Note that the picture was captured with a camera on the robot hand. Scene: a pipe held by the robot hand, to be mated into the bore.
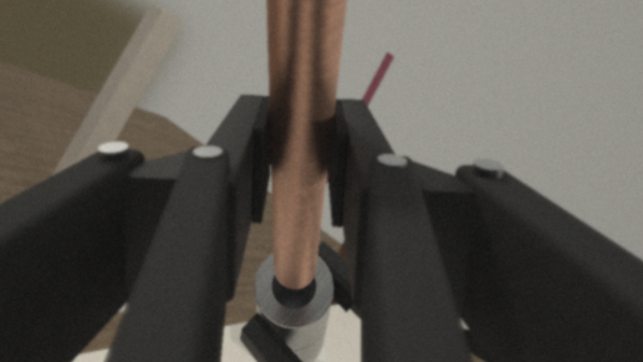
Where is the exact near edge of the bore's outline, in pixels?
(293, 309)
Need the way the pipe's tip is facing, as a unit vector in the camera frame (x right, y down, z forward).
[-0.02, 0.70, 0.71]
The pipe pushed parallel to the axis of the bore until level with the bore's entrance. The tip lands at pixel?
(293, 290)
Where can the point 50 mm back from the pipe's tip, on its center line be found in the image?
(298, 194)
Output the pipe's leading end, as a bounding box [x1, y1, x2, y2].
[274, 247, 315, 289]
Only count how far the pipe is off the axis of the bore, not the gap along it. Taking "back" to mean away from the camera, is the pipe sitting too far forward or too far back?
too far forward
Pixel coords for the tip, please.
(294, 267)
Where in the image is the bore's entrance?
(294, 285)
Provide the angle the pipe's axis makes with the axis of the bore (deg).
0°
